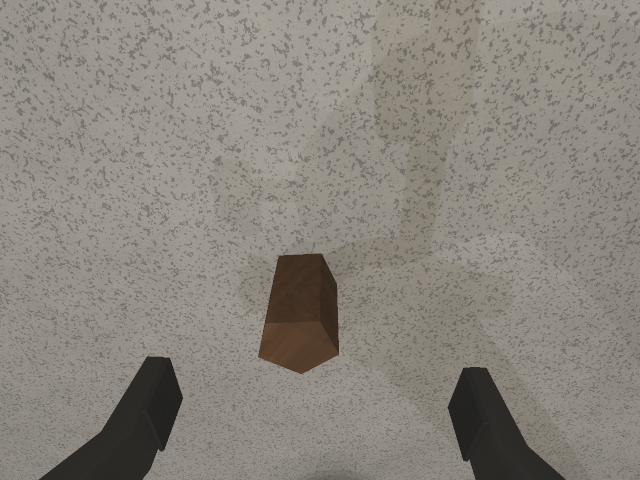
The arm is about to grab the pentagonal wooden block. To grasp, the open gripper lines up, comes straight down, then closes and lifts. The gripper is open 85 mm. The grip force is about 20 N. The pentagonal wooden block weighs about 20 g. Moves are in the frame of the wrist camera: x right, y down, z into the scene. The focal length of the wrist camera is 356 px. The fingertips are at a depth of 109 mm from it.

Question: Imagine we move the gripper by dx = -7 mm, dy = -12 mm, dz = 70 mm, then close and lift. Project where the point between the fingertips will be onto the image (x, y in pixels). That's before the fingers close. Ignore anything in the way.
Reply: (304, 302)

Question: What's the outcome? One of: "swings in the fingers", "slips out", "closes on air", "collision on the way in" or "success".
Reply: success

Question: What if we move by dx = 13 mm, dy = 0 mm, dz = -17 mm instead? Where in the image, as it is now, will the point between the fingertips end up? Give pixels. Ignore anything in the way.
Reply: (363, 409)

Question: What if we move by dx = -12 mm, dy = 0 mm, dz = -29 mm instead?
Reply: (260, 434)

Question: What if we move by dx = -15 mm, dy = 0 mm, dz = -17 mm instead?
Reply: (257, 409)

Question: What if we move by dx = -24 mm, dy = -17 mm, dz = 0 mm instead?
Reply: (238, 328)
